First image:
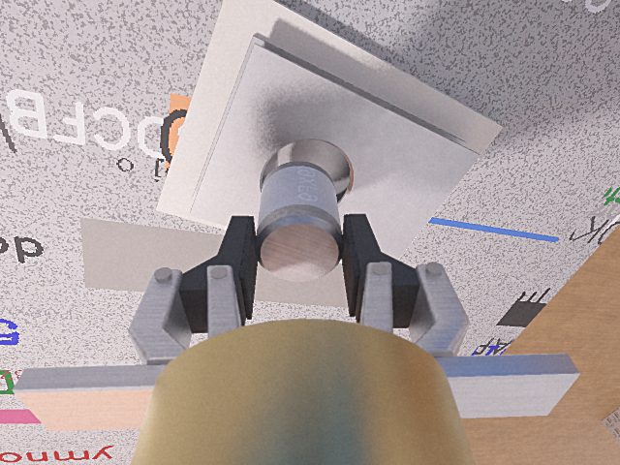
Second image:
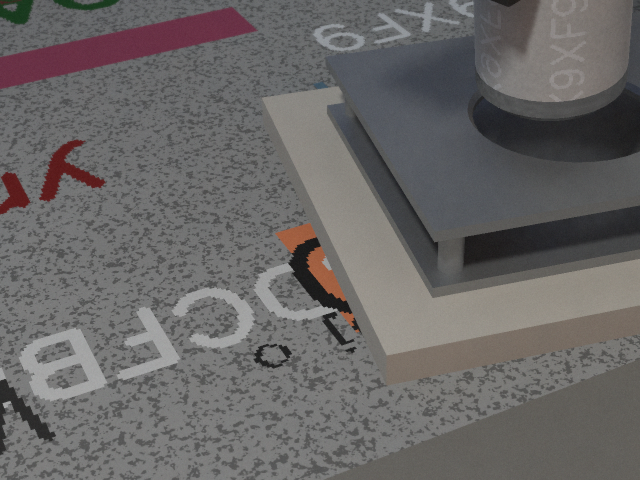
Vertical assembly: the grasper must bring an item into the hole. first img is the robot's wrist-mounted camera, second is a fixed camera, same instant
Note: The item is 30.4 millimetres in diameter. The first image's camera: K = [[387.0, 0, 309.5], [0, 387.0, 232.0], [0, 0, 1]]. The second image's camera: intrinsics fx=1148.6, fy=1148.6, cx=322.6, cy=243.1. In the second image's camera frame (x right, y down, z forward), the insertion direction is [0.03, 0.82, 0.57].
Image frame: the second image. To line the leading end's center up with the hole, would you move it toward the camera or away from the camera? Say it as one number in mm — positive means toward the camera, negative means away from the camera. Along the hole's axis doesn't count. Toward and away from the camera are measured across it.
-3.3
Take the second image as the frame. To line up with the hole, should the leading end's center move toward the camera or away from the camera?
away
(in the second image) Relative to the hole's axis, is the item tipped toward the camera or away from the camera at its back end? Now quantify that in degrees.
toward, 6 degrees
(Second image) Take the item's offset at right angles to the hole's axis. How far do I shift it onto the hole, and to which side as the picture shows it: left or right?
3.7 mm to the right
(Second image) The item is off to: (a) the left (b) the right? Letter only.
a
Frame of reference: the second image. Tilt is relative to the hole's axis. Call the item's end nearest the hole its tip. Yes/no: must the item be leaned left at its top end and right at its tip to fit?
no
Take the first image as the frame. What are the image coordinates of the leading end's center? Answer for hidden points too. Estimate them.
[298, 191]
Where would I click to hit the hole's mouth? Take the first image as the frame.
[307, 183]
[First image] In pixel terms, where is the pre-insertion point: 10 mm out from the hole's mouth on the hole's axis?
[310, 195]
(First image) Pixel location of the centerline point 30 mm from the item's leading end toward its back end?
[299, 237]
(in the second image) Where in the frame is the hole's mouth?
[565, 112]
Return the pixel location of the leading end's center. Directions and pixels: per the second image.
[550, 84]
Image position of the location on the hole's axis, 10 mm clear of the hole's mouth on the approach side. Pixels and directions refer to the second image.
[570, 69]
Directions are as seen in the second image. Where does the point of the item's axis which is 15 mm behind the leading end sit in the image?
[551, 20]
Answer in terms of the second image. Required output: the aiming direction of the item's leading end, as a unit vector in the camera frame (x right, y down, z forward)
[0.10, 0.76, 0.64]
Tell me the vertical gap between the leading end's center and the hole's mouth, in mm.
7.8 mm
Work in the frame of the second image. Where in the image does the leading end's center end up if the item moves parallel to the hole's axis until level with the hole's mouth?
[547, 118]
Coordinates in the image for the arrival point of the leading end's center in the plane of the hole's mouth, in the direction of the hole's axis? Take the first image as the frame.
[296, 181]
